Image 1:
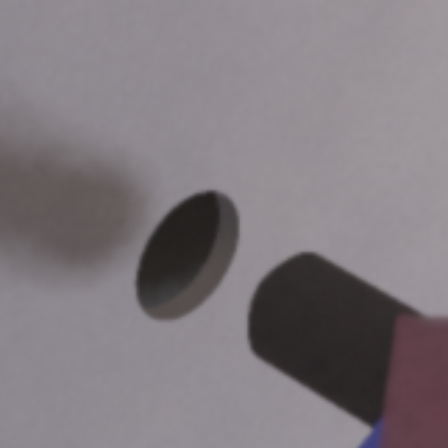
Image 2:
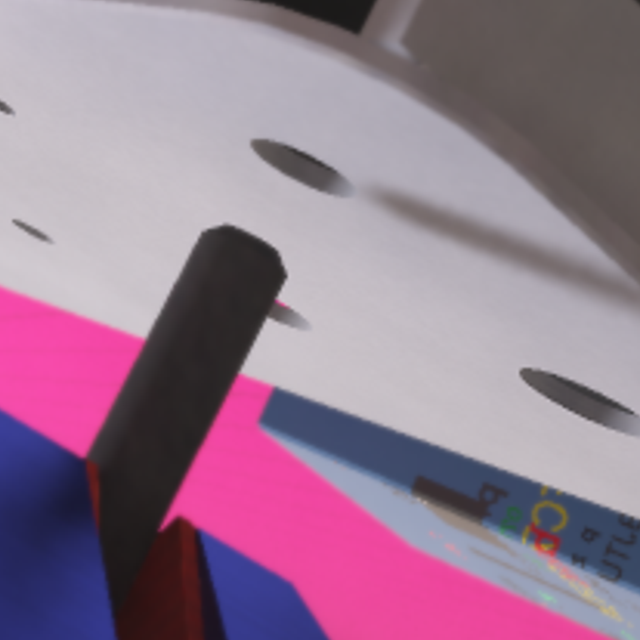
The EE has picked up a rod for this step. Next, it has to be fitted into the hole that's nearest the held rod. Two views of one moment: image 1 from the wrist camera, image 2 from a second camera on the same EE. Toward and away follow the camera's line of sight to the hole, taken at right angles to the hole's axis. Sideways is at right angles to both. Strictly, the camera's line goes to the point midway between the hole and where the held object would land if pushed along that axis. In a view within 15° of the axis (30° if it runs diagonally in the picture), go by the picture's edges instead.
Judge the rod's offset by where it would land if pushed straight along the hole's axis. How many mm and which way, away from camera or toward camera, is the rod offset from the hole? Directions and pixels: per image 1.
1.1 mm away from the camera.
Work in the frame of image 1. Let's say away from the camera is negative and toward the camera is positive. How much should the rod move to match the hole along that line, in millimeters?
+1.1 mm
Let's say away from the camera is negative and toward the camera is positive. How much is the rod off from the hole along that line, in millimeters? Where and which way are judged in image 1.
-1.1 mm
